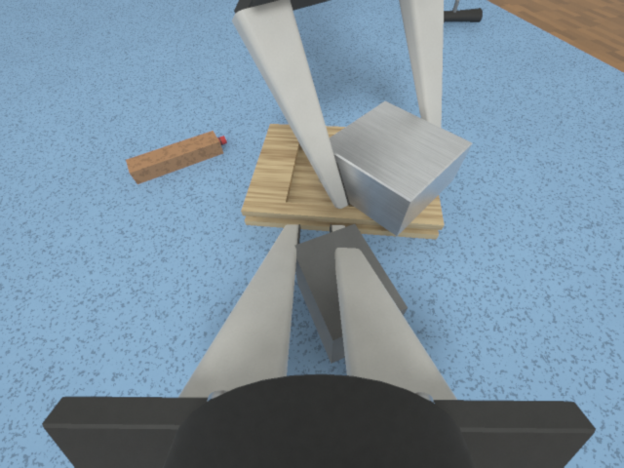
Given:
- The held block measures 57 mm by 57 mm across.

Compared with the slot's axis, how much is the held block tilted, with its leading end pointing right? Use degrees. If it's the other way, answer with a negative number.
-2
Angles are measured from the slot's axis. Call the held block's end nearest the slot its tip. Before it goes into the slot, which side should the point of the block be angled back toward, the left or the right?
It should be angled back toward the right.
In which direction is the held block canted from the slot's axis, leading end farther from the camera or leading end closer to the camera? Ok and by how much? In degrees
0°
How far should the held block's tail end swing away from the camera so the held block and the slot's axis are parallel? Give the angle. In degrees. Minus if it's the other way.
0
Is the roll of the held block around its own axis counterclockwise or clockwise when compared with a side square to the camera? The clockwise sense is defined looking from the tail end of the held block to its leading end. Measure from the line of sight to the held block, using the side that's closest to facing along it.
Clockwise
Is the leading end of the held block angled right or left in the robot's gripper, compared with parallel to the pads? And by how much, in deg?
Left, 1°
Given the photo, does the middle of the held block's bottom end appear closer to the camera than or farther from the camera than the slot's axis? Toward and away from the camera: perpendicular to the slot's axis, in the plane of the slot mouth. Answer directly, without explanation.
Closer
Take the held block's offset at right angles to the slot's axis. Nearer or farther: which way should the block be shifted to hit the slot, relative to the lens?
Farther
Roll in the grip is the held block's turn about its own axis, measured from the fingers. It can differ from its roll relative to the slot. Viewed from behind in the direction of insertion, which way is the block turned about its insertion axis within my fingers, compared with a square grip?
Anticlockwise
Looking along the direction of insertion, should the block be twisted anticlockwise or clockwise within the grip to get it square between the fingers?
clockwise
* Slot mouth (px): (339, 170)
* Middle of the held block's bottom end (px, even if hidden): (385, 182)
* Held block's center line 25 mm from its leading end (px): (394, 148)
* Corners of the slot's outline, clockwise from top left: (299, 139), (385, 143), (387, 209), (285, 202)
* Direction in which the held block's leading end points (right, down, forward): [0.01, 0.57, 0.82]
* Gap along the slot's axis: 1.2 mm
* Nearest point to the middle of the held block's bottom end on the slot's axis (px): (339, 168)
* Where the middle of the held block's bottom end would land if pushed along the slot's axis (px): (385, 183)
